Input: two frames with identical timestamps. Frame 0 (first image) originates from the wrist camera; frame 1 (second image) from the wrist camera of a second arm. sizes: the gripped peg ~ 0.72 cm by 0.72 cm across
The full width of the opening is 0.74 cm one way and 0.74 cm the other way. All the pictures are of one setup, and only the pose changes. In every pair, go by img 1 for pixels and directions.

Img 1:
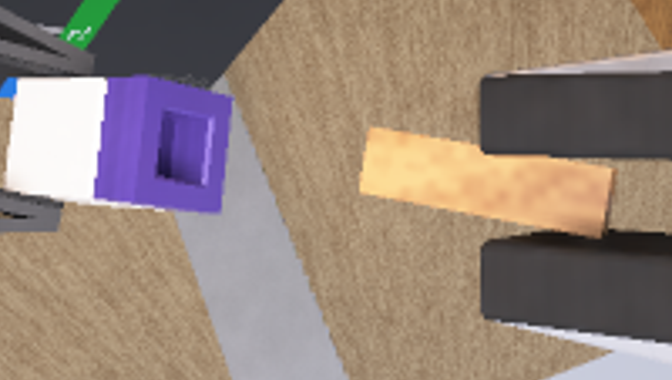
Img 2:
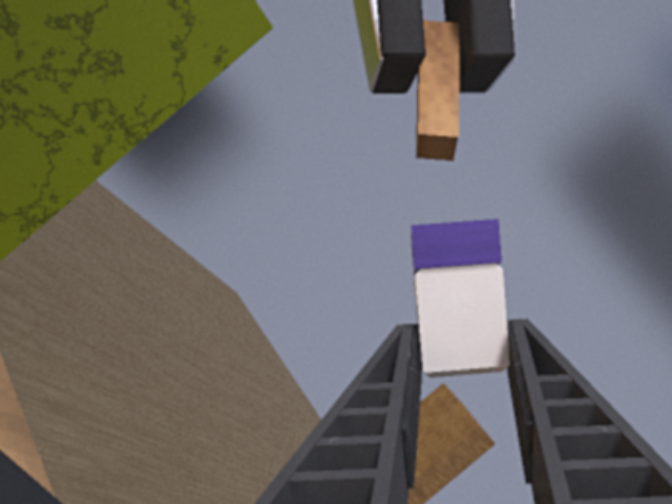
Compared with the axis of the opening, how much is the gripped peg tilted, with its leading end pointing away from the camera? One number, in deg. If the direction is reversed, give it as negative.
-21
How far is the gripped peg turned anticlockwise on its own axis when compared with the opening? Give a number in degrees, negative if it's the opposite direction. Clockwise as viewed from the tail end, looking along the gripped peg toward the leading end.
+4
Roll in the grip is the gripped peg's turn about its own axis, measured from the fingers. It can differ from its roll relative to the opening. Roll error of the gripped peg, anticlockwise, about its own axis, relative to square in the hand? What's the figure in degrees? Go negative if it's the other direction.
-4
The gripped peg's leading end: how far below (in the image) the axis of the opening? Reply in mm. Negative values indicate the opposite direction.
+0.8
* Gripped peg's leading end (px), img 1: (372, 159)

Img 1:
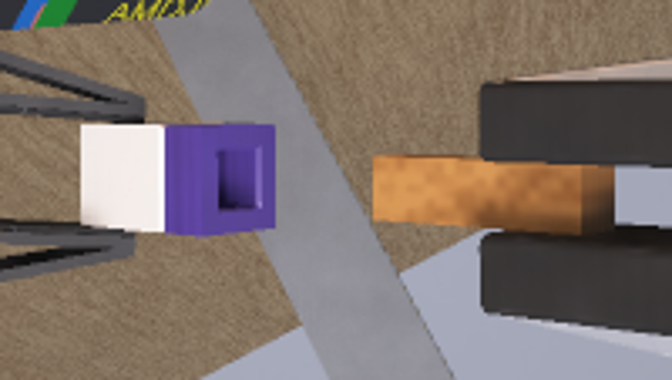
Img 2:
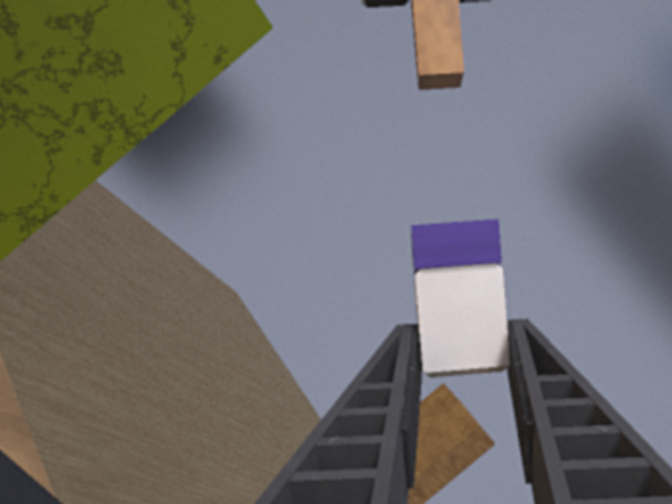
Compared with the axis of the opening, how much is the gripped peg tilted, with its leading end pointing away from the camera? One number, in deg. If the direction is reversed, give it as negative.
0
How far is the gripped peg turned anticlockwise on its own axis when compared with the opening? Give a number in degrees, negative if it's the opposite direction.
0
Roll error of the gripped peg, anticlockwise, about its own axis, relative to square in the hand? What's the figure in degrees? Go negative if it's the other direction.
0
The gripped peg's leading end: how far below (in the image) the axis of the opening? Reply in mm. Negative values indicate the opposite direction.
0.0
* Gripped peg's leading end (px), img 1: (391, 186)

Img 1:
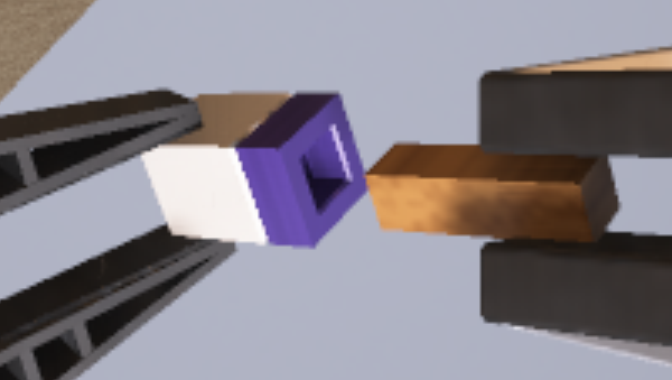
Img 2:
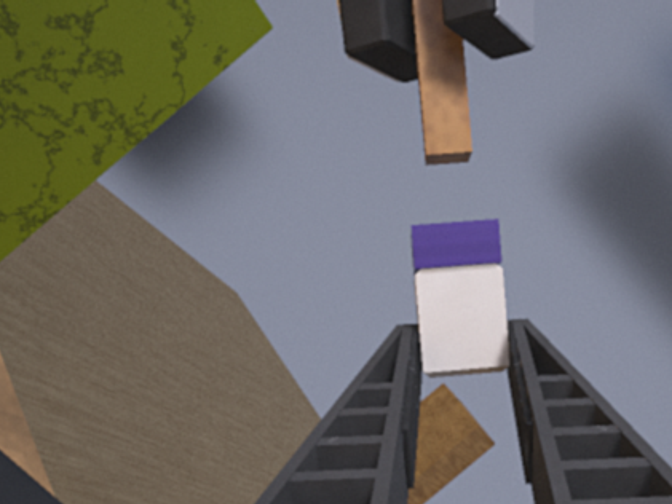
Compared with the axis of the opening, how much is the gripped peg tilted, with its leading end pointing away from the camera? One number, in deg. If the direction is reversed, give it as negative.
0
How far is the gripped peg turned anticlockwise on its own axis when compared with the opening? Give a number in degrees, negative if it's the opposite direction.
0
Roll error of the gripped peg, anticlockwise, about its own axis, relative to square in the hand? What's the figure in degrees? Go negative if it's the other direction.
+28
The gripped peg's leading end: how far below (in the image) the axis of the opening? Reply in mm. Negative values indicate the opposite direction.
+1.6
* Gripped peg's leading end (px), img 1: (388, 186)

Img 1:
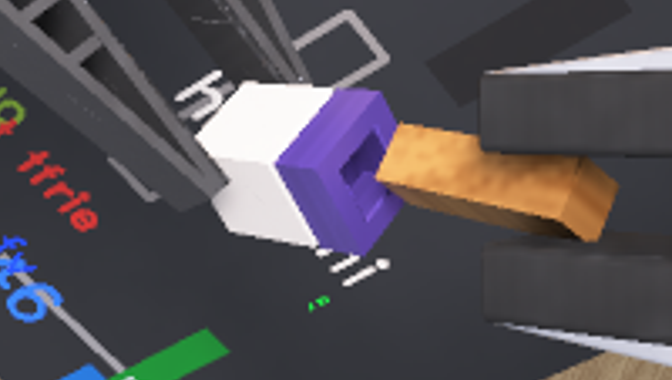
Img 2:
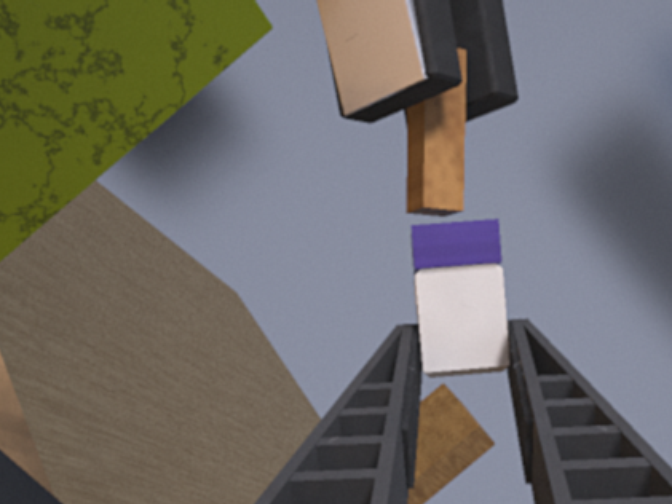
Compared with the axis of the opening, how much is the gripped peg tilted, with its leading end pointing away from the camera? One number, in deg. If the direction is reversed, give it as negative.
+4
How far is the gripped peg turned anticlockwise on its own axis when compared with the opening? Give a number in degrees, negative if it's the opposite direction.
+23
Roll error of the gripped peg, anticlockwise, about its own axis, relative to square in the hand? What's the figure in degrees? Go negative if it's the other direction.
-28
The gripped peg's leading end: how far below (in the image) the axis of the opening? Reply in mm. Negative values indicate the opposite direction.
-1.5
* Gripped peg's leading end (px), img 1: (405, 164)

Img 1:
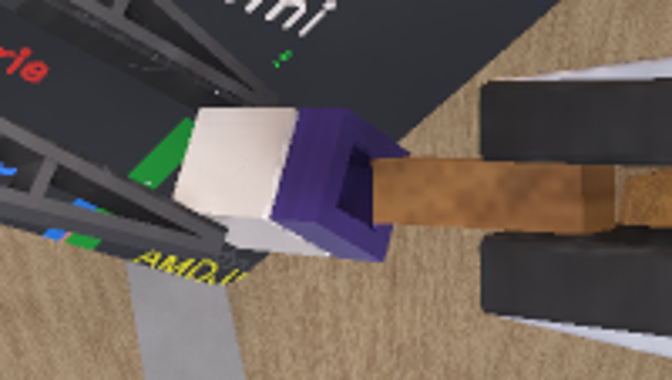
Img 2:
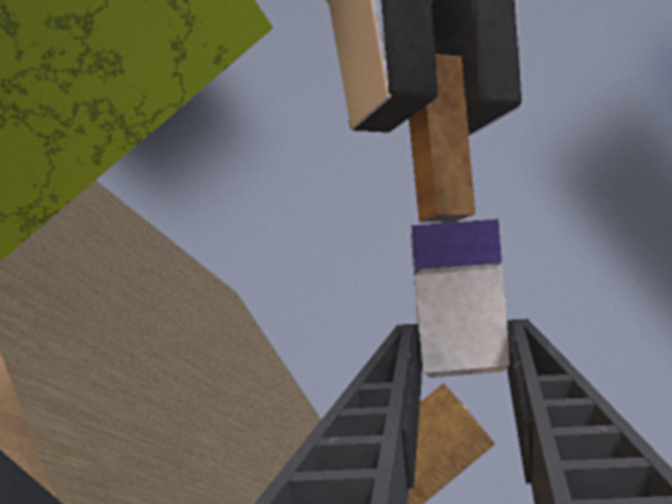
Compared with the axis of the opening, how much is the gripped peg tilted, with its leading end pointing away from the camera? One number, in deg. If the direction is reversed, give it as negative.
0
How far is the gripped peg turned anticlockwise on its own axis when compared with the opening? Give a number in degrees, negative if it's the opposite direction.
+24
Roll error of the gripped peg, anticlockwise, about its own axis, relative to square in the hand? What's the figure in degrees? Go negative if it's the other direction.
0
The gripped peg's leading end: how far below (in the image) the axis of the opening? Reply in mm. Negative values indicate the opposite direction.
+0.2
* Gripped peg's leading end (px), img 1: (391, 189)
